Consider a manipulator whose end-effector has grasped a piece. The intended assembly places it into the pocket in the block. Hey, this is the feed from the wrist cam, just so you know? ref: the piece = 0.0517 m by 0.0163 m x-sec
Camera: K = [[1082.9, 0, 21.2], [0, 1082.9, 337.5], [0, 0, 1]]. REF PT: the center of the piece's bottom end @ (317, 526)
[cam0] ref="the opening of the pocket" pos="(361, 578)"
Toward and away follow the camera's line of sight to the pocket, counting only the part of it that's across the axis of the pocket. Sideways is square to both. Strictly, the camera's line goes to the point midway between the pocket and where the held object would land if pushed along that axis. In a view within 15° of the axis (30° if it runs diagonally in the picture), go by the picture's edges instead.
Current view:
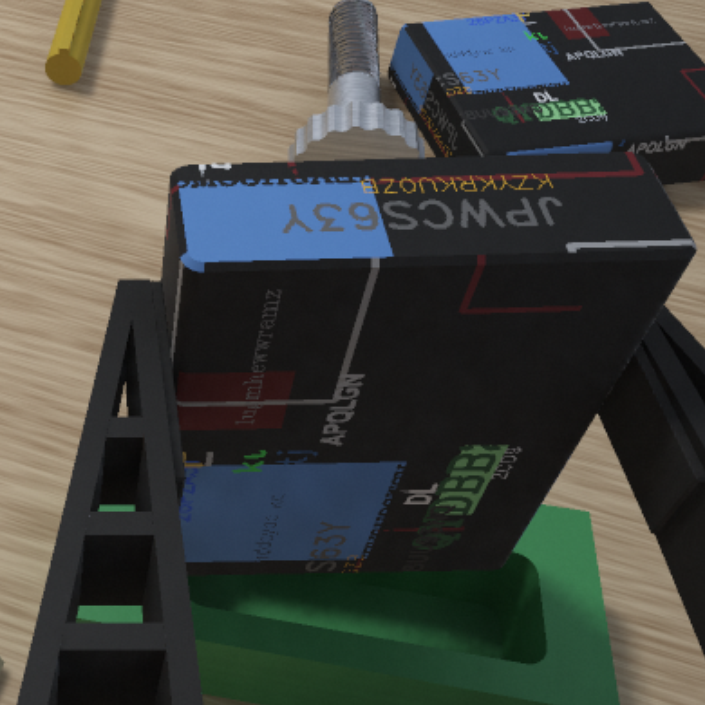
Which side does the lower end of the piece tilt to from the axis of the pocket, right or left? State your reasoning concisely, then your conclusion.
Lower end at (317, 526)
50 mm back along its center line: (391, 302)
If it were straight, that would be at (406, 304)
The difference has a component of 14.4 px left
At about 9.1 px/mm, that's 14.4 / 9.1 = 1.6 mm
Its top leans asin(1.6 / 50) = 2° that way, so its lower end points right
So: Right
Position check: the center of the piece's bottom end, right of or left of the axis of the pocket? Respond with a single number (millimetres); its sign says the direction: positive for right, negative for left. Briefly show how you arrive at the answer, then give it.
Lower end at (317, 526), pocket at (361, 578)
Gap along the axis ≈ 10.1 mm
Pushed straight in, it lands at (304, 559)
Its miss has a component of 59.7 px left
Scale that way ≈ 6.78 px/mm
Offset = 59.7 / 6.78 = 8.8 mm
So: -8.8
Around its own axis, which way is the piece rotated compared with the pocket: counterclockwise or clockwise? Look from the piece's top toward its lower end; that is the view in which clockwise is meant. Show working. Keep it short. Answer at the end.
Across its lower end, its midline runs from (150, 529) to (487, 522)
Matched to the pocket, that would run from (150, 501) to (493, 552)
So it's rolled about 11° counterclockwise
So: Counterclockwise
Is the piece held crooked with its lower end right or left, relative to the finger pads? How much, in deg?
Right, 2°
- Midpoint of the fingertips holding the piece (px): (368, 309)
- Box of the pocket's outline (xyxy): [181, 499, 549, 668]
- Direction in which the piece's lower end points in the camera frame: [0.04, 0.65, 0.76]
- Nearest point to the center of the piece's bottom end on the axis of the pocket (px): (377, 546)
